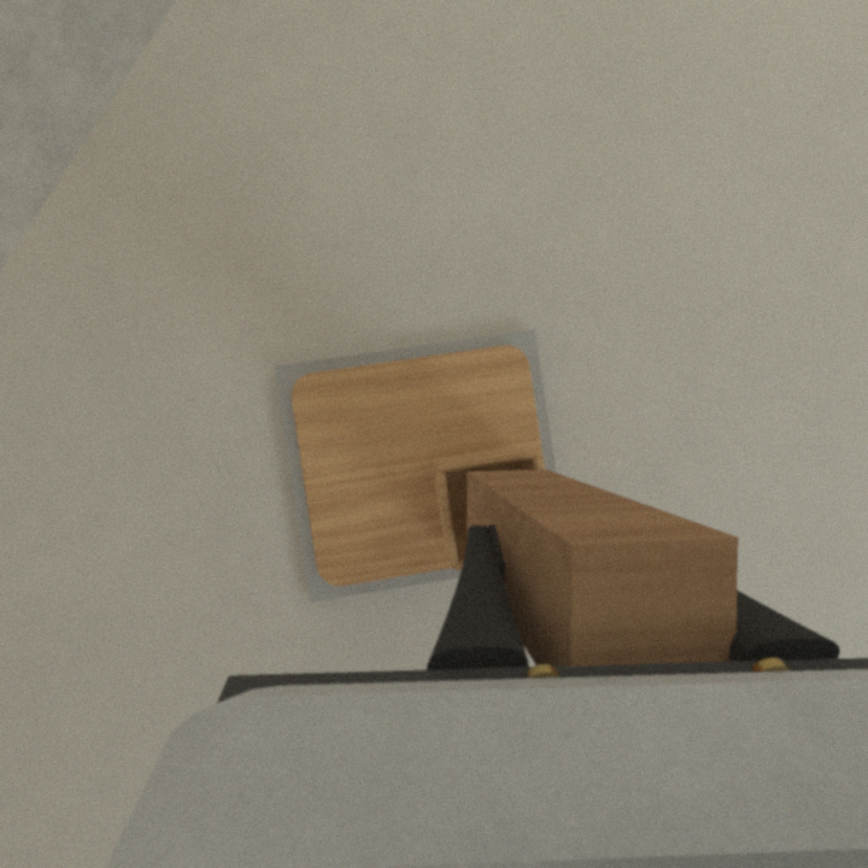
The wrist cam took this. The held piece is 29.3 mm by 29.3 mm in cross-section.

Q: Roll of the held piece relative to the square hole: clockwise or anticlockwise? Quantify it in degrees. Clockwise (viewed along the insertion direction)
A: clockwise, 7.7°
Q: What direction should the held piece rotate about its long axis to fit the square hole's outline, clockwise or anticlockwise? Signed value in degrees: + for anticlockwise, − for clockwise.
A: 7.7
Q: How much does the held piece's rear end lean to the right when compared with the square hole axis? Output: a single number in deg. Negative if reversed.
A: 4.5
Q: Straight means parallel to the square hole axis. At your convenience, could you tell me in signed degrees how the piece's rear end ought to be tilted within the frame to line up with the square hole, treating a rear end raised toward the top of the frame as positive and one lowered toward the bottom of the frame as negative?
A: +3.2°
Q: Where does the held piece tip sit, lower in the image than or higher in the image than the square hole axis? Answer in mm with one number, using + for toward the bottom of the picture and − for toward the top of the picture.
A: 0
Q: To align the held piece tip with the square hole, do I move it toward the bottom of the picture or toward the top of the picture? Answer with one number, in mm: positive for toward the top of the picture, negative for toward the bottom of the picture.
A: 0
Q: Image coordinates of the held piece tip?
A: x=507, y=511
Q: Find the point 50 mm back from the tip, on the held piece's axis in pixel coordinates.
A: x=568, y=559
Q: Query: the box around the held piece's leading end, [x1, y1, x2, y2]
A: [467, 469, 547, 554]
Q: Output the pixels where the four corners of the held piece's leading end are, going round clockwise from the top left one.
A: x=467, y=471, x=547, y=469, x=546, y=549, x=467, y=554
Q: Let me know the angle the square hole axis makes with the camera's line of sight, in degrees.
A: 14.6°
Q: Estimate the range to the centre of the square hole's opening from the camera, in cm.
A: 16.3 cm
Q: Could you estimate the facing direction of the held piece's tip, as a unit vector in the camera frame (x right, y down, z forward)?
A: [-0.13, -0.05, 0.99]
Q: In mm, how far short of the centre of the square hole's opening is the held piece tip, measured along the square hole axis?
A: Unclear from nearly end-on: roughly 2 to 19 mm. A look from the side would settle it.
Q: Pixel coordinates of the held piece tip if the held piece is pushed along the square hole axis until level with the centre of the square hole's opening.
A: x=504, y=509
